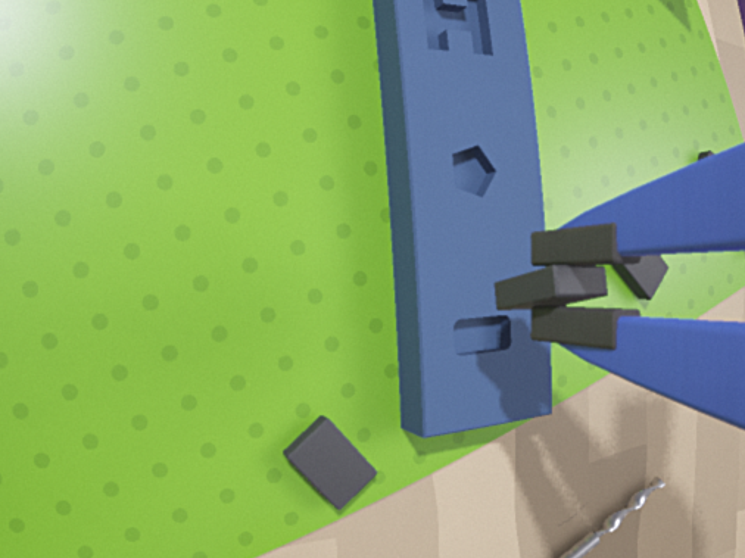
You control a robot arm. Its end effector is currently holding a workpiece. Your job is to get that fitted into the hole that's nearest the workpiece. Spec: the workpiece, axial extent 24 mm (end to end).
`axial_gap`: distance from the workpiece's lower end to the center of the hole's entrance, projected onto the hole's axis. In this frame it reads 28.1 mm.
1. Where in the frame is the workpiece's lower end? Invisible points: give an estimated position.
[519, 296]
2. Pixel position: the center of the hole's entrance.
[483, 334]
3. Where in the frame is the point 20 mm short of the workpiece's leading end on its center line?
[572, 283]
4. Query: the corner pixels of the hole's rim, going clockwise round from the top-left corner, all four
[453, 319], [510, 314], [511, 349], [454, 356]
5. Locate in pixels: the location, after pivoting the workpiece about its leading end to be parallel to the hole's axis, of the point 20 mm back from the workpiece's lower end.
[570, 297]
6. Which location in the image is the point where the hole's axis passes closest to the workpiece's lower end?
[541, 342]
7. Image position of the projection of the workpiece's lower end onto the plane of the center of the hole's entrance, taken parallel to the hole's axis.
[463, 295]
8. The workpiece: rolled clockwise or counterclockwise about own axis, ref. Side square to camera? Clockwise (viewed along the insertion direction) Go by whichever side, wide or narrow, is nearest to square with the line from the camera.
clockwise
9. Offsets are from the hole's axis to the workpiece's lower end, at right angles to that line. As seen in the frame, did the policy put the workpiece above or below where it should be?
Above
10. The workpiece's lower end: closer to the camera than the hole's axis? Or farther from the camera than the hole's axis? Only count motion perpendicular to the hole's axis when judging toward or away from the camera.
closer
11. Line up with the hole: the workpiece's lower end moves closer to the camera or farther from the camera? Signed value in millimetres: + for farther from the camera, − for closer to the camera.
7.9
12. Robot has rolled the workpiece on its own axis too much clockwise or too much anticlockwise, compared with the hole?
clockwise
